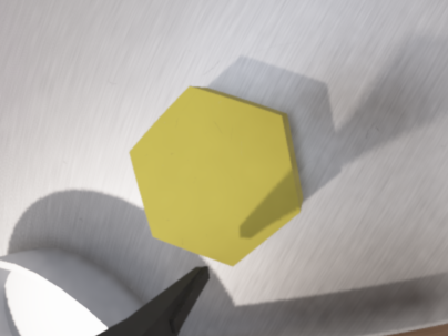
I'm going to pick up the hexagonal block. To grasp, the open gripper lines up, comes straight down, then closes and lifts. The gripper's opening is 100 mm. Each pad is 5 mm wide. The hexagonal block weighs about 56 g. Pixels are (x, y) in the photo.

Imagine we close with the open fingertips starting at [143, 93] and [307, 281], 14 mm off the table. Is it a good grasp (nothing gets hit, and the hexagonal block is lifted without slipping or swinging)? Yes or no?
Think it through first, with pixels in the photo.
Way in: clear.
The fingers overlap it by 6 mm from their tips.
Width at the pads: 60 mm
Once gripped, the pads press on it head-on.
Weight: about 56 g
Center of mass: [217, 175], 1 mm horizontally from the middle of where it's gripped
The pads can hold that.
Answer: Yes
